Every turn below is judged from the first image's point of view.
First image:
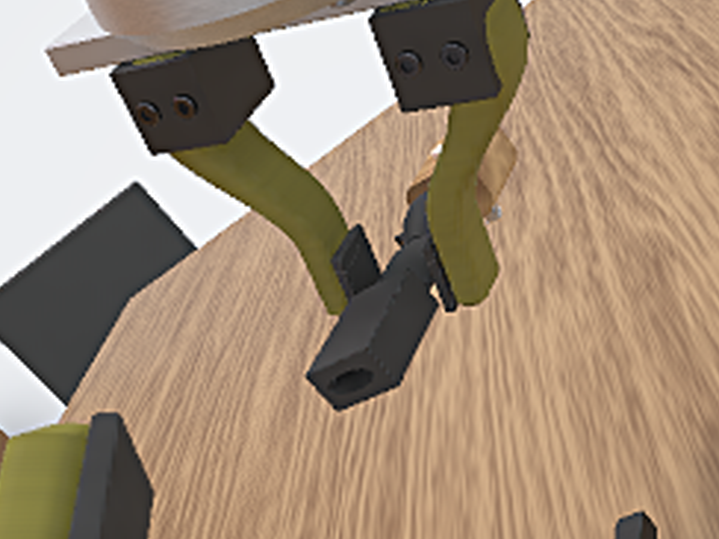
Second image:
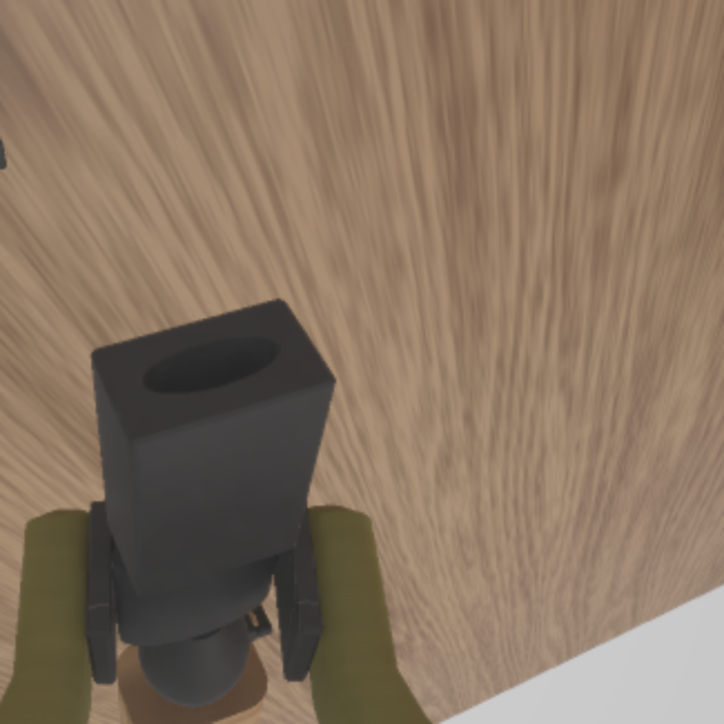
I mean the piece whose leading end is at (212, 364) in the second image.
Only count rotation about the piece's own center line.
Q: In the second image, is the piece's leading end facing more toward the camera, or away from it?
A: Toward
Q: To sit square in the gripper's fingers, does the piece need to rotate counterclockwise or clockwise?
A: Clockwise
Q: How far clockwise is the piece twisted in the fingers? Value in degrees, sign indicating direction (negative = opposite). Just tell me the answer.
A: -20
